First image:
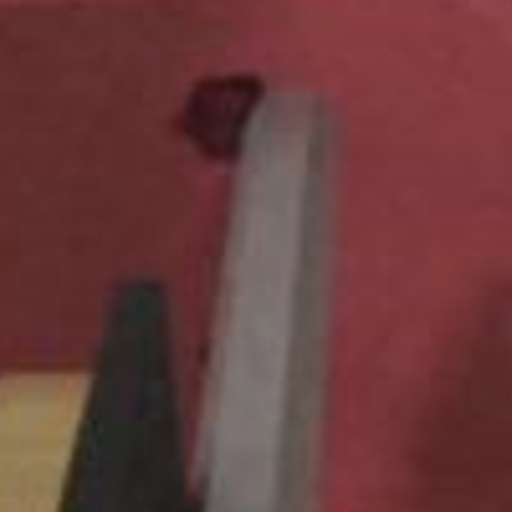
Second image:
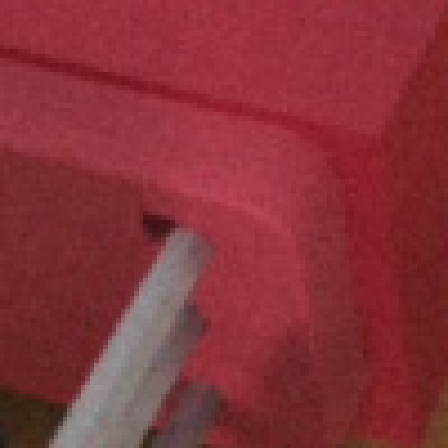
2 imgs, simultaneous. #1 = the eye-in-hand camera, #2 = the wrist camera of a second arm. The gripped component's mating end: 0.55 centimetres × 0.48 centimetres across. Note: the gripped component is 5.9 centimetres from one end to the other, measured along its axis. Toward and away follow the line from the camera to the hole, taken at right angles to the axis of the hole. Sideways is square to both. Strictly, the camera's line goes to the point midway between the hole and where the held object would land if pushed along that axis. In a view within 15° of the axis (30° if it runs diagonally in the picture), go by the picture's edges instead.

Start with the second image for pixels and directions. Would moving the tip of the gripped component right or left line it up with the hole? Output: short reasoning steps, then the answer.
Tip at (191,241), hole at (163,232)
Gap along the axis ≈ 0.2 mm
Pushed straight in, it lands at (192,240)
Its miss has a component of 29.2 px right
Scale that way ≈ 9.04 px/mm
Offset = 29.2 / 9.04 = 3.2 mm
Answer: Left
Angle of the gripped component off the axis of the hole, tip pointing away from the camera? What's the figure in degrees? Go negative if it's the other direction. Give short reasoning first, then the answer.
If it were straight, the gripped component would be seen about 58° from end-on
It's seen about 58° from end-on
Its back end leans 58 - 58 = 0°
Answer: 0
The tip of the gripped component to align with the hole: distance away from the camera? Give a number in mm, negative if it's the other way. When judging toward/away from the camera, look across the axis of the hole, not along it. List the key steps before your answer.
The second image: tip at (191,241), hole at (163,232)
The first image: tip at (293,122), hole at (230,123)
Let g be the gap along the axis, d the offset away from the second image's camera, and s the offset to the right in the second image
s ≈ 3.2 mm
In the second image it looks -0.7 mm out along the axis: 0.85 g + 0.53 d = -0.7
In the first image it looks -0.6 mm out along the axis: 0.47 g + 0.87 d + 0.18 s = -0.6
Solving: g = 0.0 mm, d = -1.4 mm
Answer: +1.4
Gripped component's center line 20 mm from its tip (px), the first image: (272,312)
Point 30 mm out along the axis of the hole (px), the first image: (180,432)
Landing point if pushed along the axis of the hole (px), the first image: (294,121)
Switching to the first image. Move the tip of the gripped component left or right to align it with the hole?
Left
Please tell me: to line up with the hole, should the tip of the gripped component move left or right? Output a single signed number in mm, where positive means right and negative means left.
-3.5
